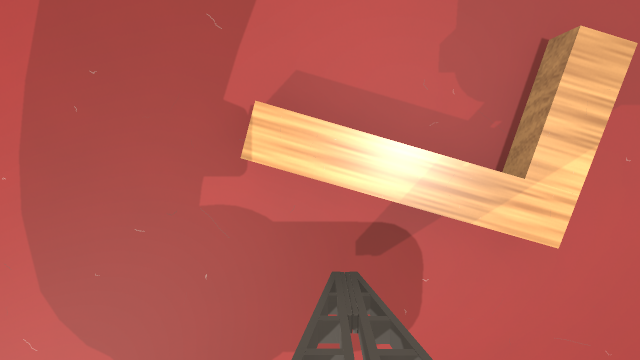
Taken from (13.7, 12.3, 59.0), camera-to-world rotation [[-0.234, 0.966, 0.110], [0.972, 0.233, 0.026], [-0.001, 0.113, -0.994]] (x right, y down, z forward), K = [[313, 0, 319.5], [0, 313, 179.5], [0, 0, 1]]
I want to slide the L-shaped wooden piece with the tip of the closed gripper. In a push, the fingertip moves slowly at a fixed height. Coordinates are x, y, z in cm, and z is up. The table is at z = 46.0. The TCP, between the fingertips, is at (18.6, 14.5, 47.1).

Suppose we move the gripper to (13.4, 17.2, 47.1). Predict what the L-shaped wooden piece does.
It slides along with almost no turn.

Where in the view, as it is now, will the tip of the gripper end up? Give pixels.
(446, 166)

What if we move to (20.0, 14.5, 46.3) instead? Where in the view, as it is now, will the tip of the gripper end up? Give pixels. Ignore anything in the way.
(335, 301)
